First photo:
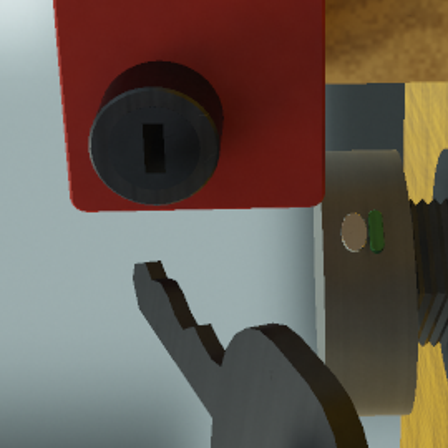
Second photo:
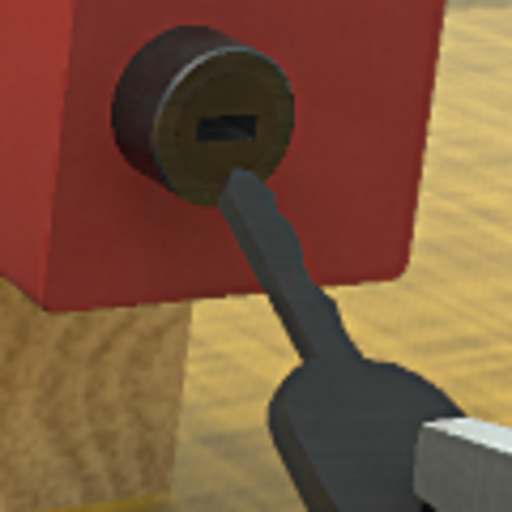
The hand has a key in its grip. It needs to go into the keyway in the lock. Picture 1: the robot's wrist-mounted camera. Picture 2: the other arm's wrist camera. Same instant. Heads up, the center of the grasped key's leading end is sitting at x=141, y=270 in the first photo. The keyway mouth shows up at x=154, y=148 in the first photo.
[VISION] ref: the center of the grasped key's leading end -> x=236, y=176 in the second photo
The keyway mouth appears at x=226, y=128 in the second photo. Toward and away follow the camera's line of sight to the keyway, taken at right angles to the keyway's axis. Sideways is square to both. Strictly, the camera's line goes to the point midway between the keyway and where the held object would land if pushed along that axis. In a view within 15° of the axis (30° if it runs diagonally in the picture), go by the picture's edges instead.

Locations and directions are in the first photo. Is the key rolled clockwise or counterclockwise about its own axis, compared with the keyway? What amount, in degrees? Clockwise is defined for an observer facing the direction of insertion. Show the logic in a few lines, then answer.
Across its tip, its midline runs from x=133, y=271 to x=149, y=269
Matched to the keyway, that would run from x=133, y=272 to x=149, y=267
So it's rolled about 11° clockwise
Final answer: 11° clockwise

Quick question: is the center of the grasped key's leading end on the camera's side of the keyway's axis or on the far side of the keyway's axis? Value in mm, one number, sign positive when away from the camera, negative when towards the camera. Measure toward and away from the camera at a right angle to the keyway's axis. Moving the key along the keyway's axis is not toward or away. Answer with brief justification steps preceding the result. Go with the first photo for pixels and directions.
The first photo: tip at x=141, y=270, keyway at x=154, y=148
The second photo: tip at x=236, y=176, keyway at x=226, y=128
Let g be the gap along the axis, d the offset away from the first photo's camera, and s the offset to the right in the first photo
s ≈ 2.0 mm
In the first photo it looks 15.0 mm out along the axis: 0.47 g + 0.88 d - 0.01 s = 15.0
In the second photo it looks 3.3 mm out along the axis: 0.59 g - 0.79 d + 0.18 s = 3.3
Solving: g = 16.2 mm, d = 8.4 mm
Final answer: 8.4

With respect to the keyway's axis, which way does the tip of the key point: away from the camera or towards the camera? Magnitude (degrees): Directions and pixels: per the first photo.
8° away

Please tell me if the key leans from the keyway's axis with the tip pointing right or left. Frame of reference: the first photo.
left
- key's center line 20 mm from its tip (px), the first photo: x=208, y=363
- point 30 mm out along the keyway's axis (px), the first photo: x=122, y=276
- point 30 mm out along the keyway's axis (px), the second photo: x=382, y=216
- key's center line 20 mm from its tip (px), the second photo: x=317, y=326
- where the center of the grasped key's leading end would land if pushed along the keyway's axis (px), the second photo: x=158, y=130
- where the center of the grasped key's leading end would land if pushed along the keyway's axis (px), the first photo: x=155, y=203

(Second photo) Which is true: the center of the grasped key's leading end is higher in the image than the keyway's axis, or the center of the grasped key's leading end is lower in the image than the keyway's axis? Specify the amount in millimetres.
3.9 mm lower
